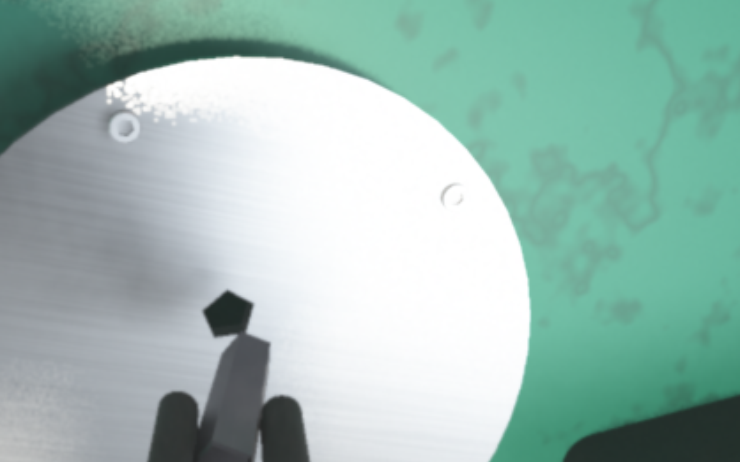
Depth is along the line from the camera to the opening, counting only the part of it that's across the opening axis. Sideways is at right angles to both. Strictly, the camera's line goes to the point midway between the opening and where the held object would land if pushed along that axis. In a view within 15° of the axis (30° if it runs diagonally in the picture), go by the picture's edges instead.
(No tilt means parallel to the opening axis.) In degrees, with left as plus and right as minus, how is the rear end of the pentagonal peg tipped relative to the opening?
+15°
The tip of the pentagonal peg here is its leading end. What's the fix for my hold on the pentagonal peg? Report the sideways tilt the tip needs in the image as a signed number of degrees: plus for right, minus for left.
-15°
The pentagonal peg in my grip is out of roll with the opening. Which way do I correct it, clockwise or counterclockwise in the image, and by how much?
Clockwise, by 12°.
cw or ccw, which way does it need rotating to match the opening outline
cw
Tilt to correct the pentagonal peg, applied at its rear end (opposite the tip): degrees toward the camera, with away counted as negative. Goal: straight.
-12°
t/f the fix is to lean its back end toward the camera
false
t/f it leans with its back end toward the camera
true
